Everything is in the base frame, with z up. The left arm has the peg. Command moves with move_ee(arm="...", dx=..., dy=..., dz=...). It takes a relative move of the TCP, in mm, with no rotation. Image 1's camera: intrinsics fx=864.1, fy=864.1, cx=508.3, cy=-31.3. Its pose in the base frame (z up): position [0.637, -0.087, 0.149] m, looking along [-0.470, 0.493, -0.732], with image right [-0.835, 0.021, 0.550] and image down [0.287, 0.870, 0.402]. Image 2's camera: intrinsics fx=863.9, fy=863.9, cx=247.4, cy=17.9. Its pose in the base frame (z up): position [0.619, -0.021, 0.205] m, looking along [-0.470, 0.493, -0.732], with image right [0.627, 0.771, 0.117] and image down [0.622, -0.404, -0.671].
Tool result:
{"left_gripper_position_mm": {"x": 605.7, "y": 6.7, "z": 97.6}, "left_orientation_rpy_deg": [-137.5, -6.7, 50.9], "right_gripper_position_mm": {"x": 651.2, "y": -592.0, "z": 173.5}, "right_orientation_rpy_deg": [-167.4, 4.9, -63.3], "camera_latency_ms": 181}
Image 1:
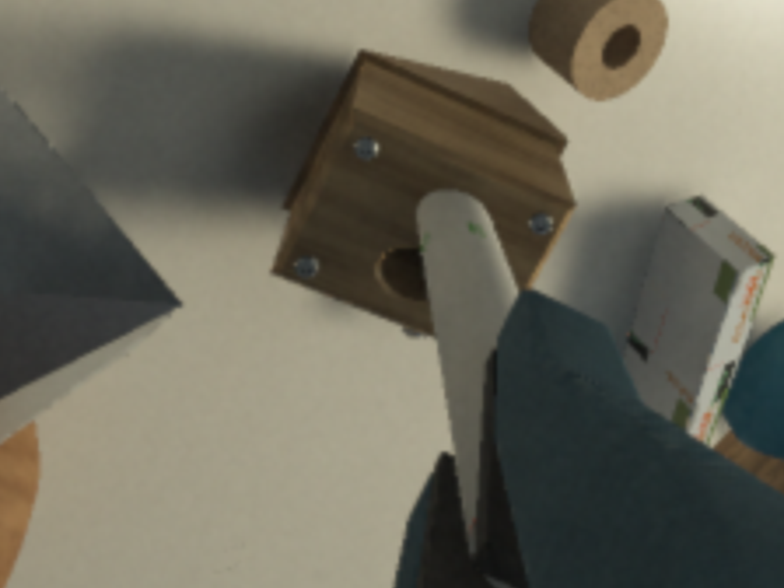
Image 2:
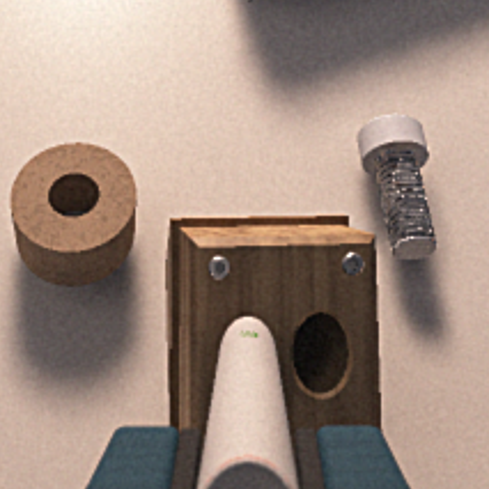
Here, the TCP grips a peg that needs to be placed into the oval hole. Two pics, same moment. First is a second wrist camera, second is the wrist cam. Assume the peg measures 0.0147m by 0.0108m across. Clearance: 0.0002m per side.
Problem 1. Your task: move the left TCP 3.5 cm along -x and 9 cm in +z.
move_ee(arm="left", dx=-35.0, dy=0.0, dz=90.0)

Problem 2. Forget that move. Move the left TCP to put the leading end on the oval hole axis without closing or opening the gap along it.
move_ee(arm="left", dx=8.6, dy=12.0, dz=-0.2)

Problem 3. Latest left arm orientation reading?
[-137.5, -6.7, 50.9]
